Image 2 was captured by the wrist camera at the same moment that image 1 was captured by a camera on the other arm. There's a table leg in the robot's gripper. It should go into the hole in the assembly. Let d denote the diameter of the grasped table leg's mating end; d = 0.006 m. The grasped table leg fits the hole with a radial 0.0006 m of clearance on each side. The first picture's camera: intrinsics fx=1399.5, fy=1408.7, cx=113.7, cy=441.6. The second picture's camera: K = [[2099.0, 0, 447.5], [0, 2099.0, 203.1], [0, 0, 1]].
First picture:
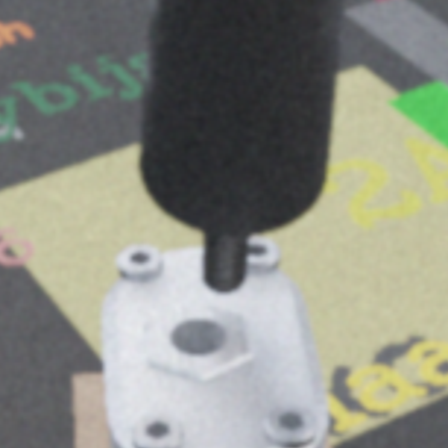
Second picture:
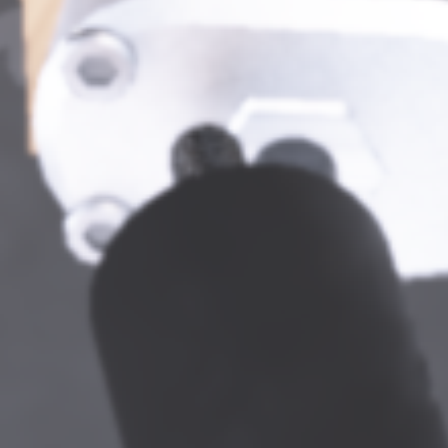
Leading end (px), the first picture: x=223, y=277
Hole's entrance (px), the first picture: x=198, y=336
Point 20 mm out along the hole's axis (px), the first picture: x=197, y=201
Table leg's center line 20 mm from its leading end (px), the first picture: x=233, y=163
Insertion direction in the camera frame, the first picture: [0.04, 0.70, 0.71]
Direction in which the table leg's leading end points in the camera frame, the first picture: [0.01, 0.54, 0.84]
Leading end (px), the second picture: x=205, y=154
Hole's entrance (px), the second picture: x=294, y=175
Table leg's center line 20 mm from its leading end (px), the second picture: x=245, y=297
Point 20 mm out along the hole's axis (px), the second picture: x=283, y=322
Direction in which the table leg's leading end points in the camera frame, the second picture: [-0.23, -0.52, 0.82]
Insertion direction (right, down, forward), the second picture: [-0.02, -0.54, 0.84]
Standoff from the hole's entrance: 3.5 mm
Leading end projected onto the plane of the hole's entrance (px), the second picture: x=208, y=131
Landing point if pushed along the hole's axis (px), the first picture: x=222, y=299

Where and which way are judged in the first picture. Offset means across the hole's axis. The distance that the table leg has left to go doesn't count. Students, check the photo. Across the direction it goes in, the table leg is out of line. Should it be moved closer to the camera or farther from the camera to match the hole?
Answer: Closer

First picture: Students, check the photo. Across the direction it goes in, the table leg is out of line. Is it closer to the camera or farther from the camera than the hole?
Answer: Farther

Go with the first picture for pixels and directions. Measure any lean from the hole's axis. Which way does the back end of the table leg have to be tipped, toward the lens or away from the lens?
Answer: Away from the lens

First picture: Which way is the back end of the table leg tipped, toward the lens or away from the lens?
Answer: Toward the lens

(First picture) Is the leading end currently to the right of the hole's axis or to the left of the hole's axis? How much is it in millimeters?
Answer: 3.0 mm right

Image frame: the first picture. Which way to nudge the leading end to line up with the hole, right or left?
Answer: Left
